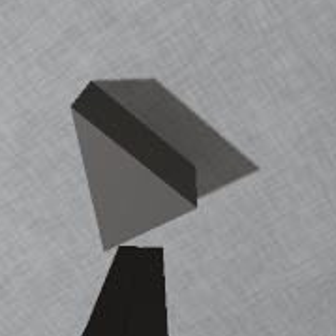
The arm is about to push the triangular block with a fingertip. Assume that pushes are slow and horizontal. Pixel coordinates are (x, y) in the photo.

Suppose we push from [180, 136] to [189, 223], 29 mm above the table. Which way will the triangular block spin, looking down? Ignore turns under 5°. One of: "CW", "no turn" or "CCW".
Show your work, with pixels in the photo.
In the photo, it goes mostly down.
The center of mass is at [130, 170]. Projected to the push's height, it's at [128, 176].
The push's line passes right of the center of mass.
Pushing down, right of the center of mass, turns it clockwise.
Answer: CW
